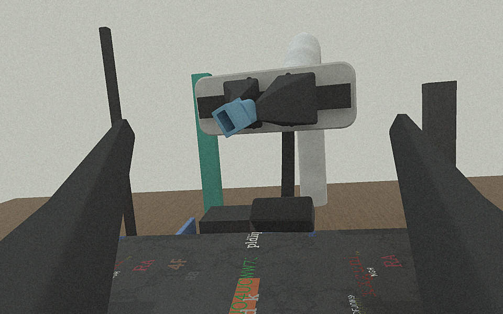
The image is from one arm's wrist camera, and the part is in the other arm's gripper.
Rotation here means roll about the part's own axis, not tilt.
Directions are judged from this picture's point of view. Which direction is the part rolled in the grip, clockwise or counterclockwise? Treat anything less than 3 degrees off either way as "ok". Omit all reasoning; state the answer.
counterclockwise
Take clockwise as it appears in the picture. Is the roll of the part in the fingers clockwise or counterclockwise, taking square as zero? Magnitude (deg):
26 degrees counterclockwise
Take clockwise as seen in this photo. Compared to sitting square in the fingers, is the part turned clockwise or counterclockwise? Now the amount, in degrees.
26 degrees counterclockwise
